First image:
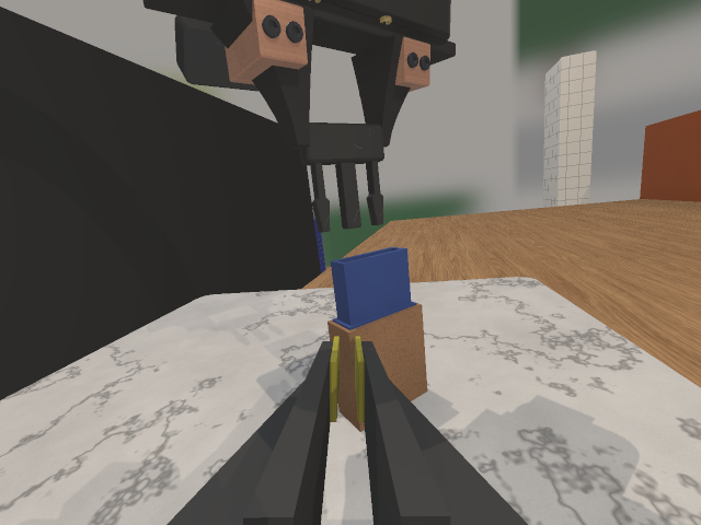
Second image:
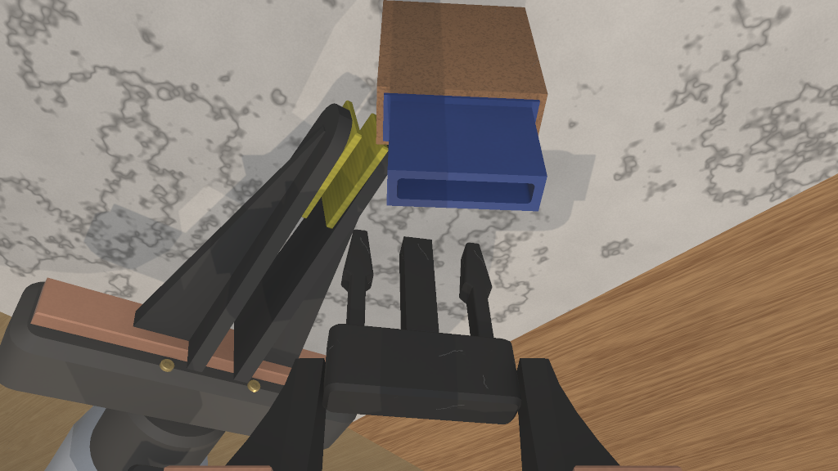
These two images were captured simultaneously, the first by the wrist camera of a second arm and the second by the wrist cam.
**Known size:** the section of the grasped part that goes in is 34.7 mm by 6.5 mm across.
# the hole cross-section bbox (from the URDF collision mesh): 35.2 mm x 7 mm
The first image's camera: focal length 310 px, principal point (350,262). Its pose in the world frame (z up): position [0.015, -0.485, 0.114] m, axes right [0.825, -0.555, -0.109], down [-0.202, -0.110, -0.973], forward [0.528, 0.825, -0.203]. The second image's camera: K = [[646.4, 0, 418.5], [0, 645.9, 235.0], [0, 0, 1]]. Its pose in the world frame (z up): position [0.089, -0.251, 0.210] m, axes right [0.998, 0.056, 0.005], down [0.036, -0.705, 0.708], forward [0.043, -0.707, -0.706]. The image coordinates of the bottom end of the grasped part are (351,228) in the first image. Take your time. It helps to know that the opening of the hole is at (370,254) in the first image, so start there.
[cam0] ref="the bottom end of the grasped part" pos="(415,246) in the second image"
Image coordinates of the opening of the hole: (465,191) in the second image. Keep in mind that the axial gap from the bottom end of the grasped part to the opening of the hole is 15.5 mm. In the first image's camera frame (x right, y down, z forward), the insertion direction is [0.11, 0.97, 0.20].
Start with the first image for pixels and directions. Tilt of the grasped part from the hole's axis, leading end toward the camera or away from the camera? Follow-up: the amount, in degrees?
Toward, 3°

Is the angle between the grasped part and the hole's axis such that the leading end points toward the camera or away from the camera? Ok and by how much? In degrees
Toward, 3°

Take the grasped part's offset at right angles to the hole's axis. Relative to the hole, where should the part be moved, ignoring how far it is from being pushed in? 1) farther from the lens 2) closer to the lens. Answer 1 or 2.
1

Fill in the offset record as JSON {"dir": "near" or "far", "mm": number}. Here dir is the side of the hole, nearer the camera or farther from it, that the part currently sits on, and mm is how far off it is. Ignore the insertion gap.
{"dir": "near", "mm": 11.3}

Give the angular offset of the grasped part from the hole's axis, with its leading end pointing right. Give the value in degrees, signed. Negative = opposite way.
0

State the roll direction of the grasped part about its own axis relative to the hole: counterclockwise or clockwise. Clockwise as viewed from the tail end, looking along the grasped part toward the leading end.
Clockwise

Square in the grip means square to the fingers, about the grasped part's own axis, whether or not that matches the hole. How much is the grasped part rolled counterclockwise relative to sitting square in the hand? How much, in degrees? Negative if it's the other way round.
-11
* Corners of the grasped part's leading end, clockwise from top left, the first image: (318,232), (377,224), (384,224), (323,232)
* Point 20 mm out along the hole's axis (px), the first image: (366,215)
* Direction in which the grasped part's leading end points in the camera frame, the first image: [0.11, 0.98, 0.15]
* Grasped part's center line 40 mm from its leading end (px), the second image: (422,384)
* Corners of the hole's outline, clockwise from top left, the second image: (397,178), (535,183), (530,203), (396,198)
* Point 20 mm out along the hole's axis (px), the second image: (470,247)
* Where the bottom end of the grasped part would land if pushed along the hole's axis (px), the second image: (415,203)
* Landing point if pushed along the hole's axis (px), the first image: (355,260)
